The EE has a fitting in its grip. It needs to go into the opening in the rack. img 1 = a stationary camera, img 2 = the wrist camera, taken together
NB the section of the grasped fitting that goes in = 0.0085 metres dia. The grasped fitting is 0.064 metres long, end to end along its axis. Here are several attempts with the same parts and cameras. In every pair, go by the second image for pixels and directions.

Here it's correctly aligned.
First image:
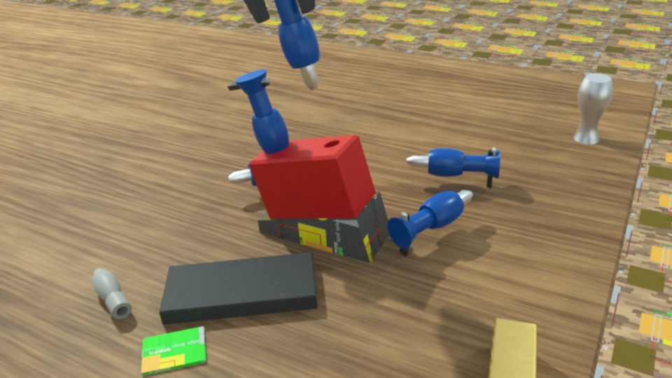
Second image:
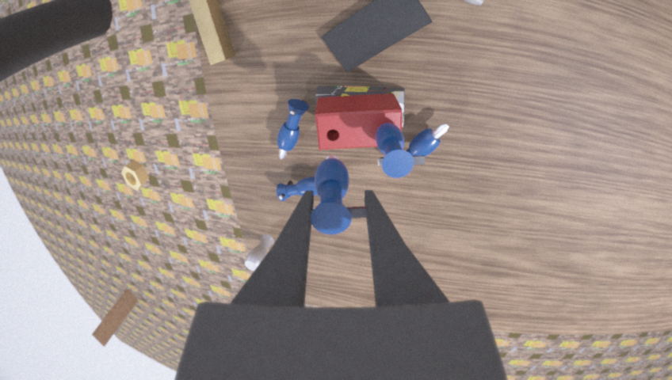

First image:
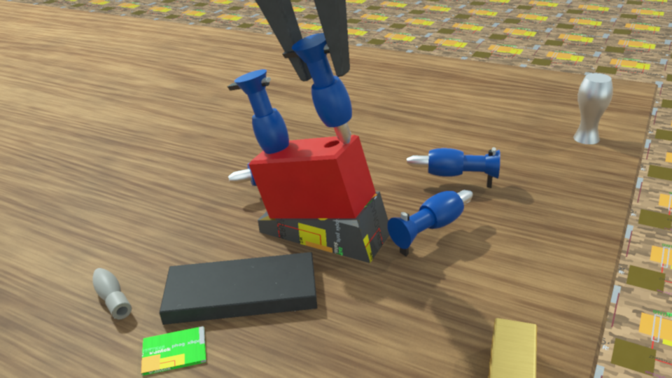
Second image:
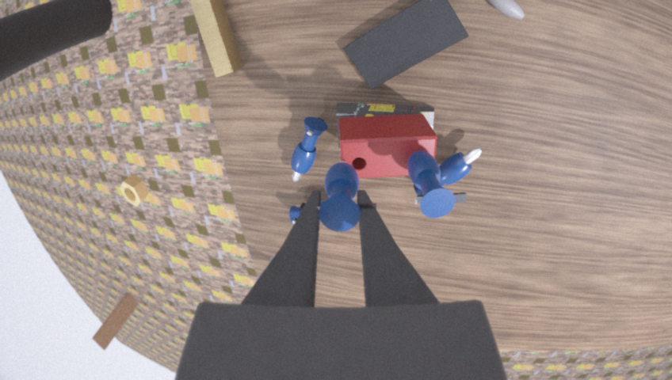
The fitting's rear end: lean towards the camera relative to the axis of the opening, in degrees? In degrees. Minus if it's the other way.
7

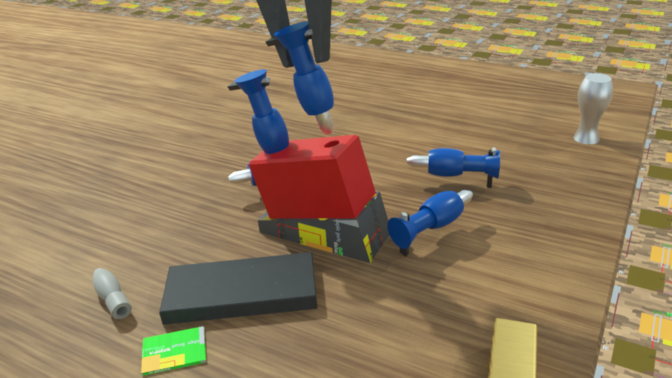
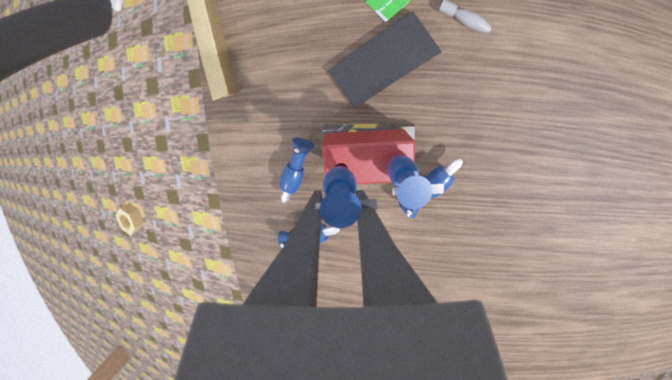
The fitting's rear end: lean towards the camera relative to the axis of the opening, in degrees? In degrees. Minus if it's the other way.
2
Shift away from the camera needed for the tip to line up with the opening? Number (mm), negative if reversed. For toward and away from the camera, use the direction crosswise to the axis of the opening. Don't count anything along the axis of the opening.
1.0
